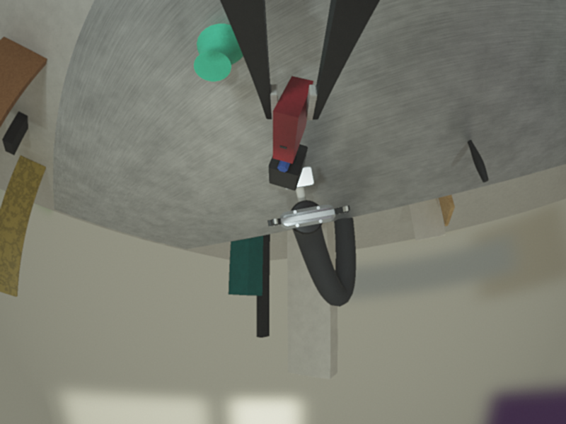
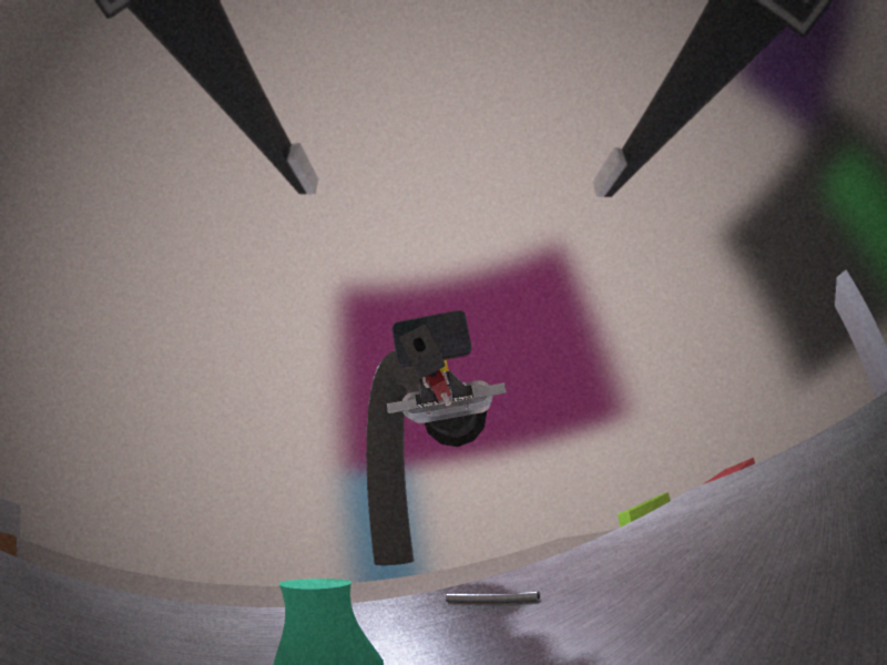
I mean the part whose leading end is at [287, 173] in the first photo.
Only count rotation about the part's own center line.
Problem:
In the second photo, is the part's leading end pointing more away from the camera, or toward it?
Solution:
toward

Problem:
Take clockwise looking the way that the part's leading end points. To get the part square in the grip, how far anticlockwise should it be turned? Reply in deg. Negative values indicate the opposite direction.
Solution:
17.5

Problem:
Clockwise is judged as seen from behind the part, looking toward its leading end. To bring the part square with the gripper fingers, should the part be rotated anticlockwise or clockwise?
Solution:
anticlockwise

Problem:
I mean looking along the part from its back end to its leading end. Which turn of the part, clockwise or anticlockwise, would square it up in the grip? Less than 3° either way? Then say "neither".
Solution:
anticlockwise
